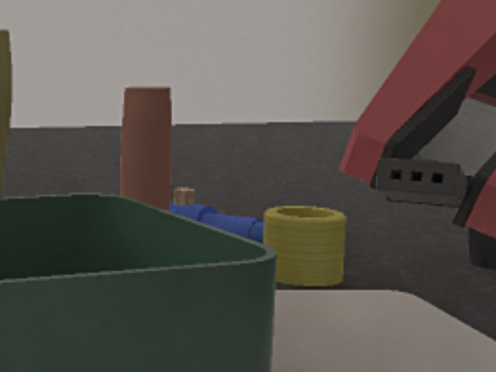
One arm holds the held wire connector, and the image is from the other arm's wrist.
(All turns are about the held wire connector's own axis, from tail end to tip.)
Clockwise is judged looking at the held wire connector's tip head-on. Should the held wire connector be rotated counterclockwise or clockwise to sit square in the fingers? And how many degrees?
Clockwise, 20 deg
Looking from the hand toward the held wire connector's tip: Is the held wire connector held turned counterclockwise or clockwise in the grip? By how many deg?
Clockwise, 20 deg
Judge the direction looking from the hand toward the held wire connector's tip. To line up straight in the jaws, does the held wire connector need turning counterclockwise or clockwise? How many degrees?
Counterclockwise, 20 deg
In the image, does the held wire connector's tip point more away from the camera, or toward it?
Toward
